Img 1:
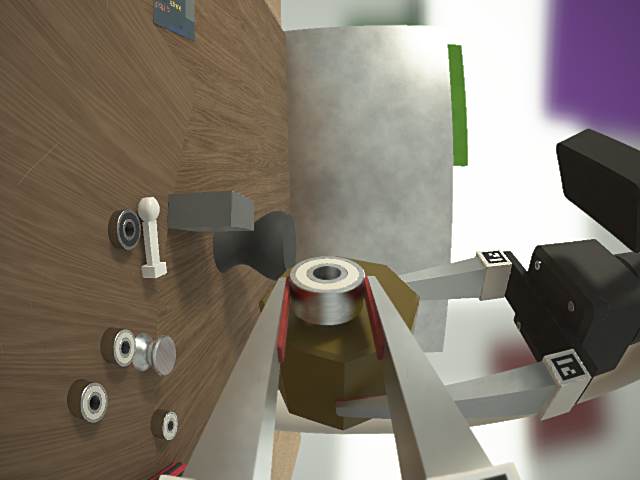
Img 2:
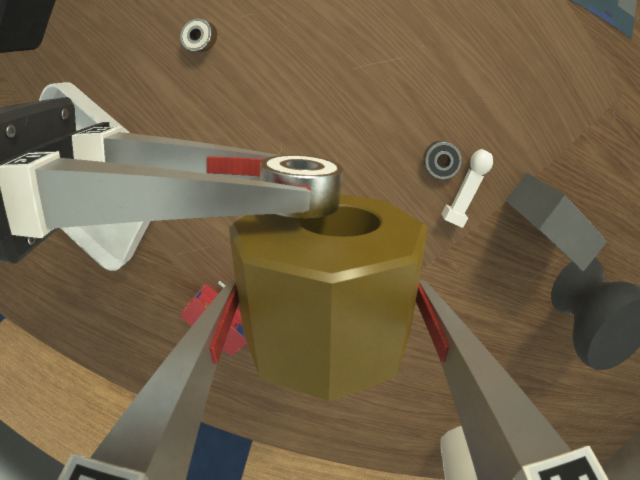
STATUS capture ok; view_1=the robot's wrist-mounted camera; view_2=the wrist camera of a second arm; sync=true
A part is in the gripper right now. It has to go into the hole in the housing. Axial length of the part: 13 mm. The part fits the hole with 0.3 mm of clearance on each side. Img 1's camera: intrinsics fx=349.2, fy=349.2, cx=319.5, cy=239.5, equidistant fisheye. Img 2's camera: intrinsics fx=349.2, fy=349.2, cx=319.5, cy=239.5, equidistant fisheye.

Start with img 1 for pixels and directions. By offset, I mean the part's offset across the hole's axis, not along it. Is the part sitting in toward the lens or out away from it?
in
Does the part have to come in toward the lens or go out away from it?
out
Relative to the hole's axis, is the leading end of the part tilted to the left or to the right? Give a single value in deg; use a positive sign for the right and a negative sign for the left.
-1.2
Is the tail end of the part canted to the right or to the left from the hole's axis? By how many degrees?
1.2° right
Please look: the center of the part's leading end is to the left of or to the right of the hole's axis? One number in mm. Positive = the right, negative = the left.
-1.5
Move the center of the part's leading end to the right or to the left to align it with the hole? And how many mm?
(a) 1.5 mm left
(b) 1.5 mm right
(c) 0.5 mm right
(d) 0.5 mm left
b
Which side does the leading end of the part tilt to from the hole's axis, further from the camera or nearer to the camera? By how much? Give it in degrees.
5.3° nearer
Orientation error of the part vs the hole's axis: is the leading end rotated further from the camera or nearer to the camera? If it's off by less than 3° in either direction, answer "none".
Nearer
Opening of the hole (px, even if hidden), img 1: (330, 291)
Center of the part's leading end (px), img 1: (327, 303)
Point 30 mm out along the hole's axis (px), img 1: (329, 228)
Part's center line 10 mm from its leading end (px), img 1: (327, 280)
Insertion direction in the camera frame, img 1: [0.04, 0.87, 0.49]
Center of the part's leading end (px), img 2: (299, 201)
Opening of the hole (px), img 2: (340, 218)
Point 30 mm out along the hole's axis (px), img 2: (341, 130)
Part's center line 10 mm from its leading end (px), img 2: (301, 173)
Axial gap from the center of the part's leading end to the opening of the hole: 5.4 mm
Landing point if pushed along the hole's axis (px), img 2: (299, 216)
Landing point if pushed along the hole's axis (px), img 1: (327, 313)
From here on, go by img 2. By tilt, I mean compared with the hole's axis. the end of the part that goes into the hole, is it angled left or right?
left
